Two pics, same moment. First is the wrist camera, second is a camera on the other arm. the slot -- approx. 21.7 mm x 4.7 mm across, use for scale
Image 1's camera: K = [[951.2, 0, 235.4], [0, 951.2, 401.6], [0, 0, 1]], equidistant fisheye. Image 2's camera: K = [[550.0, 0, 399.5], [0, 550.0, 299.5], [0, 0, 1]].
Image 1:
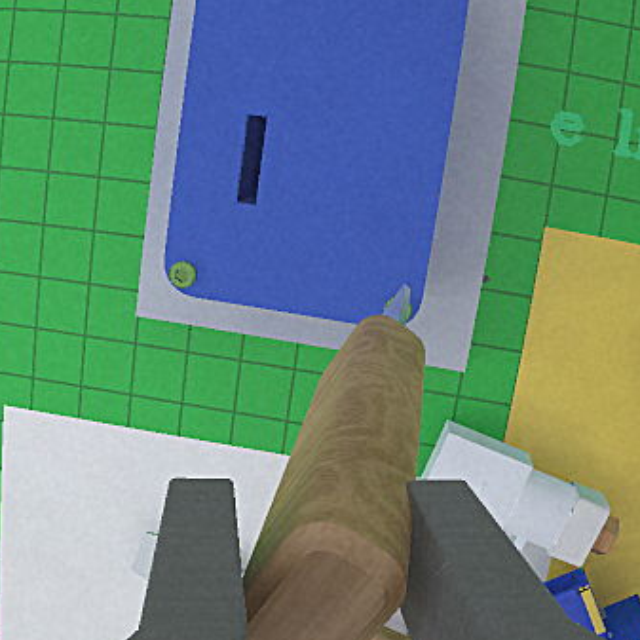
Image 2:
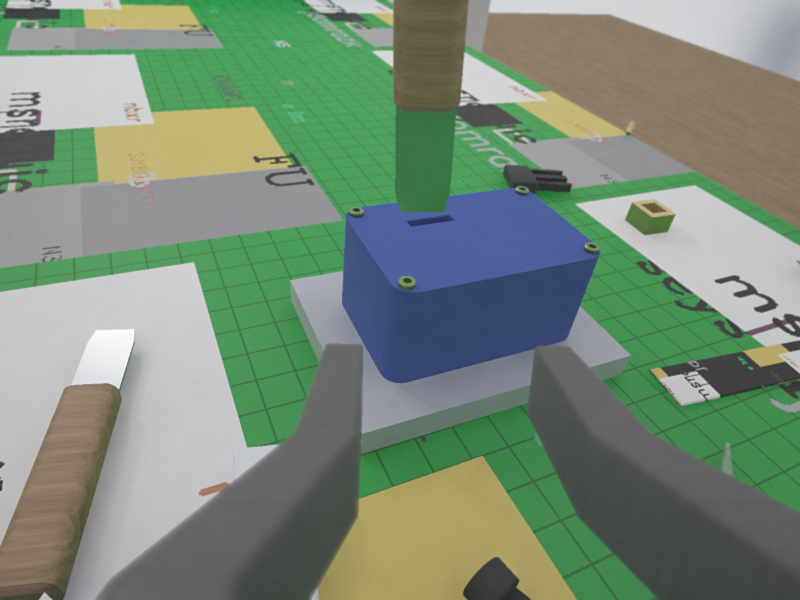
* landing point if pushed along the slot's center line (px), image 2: (412, 278)
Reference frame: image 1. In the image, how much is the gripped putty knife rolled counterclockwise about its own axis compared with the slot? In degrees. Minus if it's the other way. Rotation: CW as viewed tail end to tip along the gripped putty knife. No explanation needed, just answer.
-25.0
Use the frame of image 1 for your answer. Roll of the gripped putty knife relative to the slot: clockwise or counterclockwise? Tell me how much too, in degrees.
25.0 degrees clockwise
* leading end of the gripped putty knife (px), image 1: (384, 313)
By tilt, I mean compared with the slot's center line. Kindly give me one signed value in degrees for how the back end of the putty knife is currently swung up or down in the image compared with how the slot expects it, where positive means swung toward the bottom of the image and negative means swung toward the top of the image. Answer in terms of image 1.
+4.8°
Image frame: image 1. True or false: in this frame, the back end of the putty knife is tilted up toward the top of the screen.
False
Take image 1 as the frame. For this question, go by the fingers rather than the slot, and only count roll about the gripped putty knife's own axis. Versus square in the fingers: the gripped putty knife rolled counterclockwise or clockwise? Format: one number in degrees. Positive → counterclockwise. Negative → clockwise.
-29.6
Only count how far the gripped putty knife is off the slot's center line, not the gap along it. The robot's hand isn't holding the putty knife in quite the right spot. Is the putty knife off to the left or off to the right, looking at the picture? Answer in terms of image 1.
It's off to the right.
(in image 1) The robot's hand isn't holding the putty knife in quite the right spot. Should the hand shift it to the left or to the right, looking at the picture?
It should shift it to the left.
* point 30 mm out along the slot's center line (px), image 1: (228, 163)
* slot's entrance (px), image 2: (431, 220)
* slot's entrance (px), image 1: (251, 159)
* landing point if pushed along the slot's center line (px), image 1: (387, 292)
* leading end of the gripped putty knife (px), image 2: (421, 211)
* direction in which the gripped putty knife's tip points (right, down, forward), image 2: [-0.01, 0.77, 0.63]
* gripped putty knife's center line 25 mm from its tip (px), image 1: (376, 348)
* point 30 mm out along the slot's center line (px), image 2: (441, 156)
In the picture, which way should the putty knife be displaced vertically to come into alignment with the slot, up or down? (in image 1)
Up
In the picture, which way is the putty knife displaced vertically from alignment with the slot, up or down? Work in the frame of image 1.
Down
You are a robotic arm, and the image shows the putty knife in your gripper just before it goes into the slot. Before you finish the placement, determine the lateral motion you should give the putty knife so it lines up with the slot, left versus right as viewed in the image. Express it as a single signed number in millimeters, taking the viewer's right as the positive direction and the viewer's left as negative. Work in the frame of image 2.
+4.2 mm
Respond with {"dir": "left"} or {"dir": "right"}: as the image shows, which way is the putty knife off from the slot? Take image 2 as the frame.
{"dir": "left"}
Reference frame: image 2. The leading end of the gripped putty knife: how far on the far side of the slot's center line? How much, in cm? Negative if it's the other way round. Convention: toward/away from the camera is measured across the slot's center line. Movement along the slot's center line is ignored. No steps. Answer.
-4.58
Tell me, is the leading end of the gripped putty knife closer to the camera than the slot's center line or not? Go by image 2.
yes
